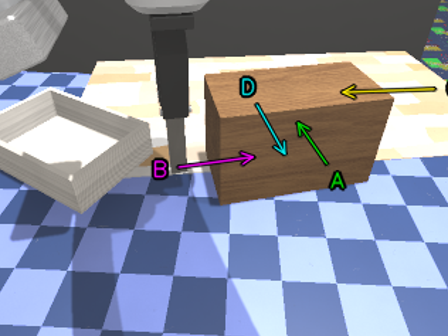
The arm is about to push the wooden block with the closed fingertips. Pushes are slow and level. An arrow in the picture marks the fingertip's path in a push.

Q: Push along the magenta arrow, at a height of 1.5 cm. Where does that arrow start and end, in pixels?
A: From (178, 167) to (253, 157)

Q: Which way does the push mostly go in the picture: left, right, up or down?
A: right

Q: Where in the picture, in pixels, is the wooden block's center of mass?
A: (288, 129)

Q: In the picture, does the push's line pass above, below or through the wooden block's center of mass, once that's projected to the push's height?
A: Through it

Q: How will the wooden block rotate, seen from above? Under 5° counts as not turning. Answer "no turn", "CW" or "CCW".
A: no turn
